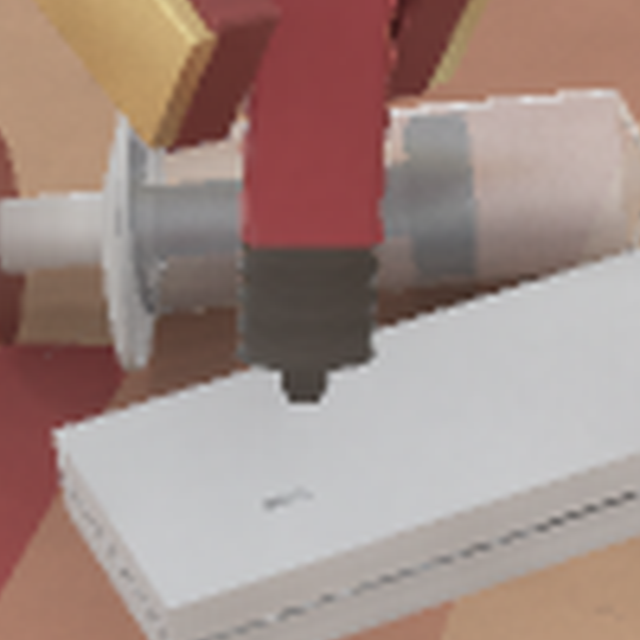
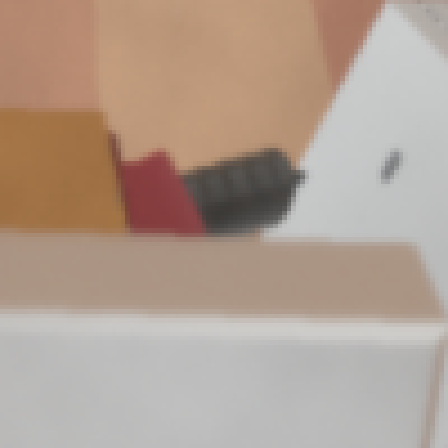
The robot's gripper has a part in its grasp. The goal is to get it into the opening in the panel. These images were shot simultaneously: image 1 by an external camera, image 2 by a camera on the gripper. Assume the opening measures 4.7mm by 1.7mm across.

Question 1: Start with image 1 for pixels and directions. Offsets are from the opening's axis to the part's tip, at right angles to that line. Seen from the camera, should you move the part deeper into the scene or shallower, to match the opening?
Deeper
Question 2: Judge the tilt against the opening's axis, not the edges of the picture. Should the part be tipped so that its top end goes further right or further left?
left
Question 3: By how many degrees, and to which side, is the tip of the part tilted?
9° to the left
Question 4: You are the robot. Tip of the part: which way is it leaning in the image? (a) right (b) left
b
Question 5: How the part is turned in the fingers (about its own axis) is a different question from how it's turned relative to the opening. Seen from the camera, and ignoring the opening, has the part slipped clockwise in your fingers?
Yes
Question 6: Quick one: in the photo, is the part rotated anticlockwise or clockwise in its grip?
It's rotated clockwise in its grip.
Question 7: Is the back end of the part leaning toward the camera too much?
No
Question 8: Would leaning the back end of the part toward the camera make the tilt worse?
No
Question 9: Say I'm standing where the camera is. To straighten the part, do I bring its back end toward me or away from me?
Toward
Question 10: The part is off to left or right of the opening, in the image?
Right
